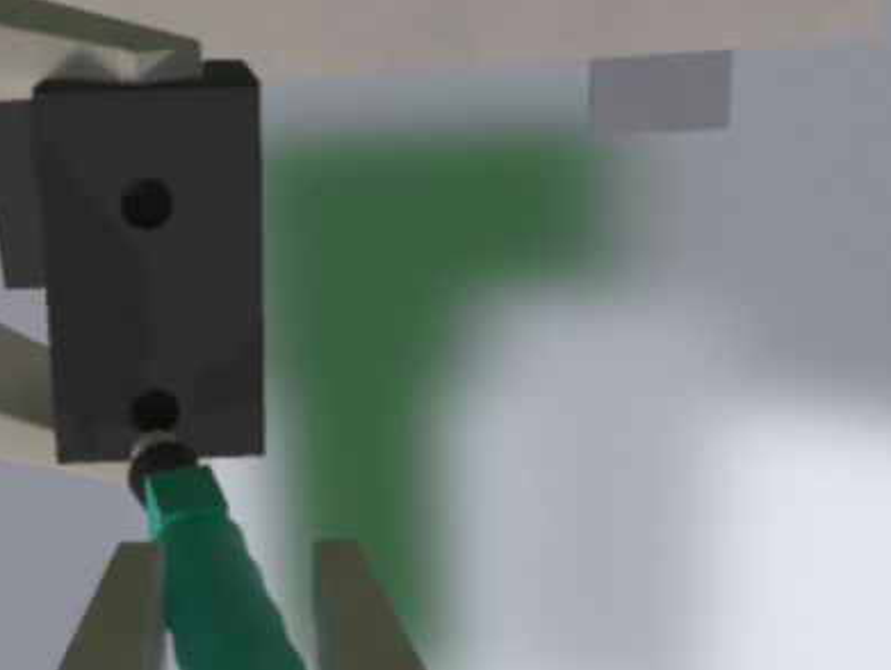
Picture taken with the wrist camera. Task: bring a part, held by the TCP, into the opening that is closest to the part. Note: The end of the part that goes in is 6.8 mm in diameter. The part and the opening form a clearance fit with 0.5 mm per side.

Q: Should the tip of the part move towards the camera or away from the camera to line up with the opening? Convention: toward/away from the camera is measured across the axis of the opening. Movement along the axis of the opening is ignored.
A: towards
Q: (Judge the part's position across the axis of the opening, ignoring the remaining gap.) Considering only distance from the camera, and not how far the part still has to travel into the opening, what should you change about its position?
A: Move it closer to the camera
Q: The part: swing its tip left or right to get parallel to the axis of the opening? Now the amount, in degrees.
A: right, 13.5 deg
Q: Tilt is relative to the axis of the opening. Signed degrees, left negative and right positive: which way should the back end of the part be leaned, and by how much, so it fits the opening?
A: -13.5°
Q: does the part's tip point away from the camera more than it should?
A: no
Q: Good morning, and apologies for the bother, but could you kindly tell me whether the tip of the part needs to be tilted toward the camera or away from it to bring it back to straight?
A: Away
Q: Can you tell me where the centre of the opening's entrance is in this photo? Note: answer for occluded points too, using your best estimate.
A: [154, 412]
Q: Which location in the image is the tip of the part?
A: [154, 450]
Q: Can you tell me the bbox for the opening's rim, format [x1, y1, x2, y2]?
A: [129, 388, 180, 435]
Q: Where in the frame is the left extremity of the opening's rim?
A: [129, 411]
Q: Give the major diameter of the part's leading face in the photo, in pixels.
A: 47 px
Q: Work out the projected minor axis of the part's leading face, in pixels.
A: 38 px
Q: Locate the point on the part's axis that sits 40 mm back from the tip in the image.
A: [229, 639]
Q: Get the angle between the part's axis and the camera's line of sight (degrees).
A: 34.7 deg
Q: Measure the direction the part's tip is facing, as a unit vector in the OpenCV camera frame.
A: [-0.26, -0.35, 0.90]
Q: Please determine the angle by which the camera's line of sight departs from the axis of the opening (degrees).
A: 23.7 deg
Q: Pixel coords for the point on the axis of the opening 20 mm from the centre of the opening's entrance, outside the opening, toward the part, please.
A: [152, 472]
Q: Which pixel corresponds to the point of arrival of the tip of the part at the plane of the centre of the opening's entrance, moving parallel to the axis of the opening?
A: [155, 431]
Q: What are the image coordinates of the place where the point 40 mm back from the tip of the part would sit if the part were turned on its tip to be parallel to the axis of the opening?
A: [148, 610]
